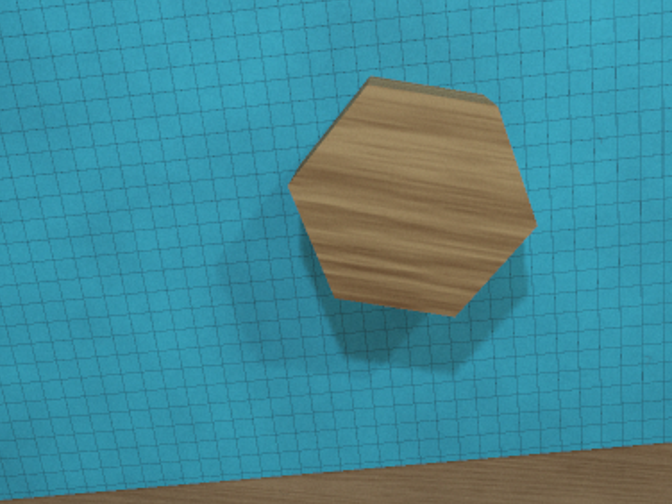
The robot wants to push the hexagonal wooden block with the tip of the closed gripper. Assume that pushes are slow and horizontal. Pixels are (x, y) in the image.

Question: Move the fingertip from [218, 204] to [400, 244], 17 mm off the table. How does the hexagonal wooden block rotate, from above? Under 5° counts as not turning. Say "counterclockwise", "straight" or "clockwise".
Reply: counterclockwise
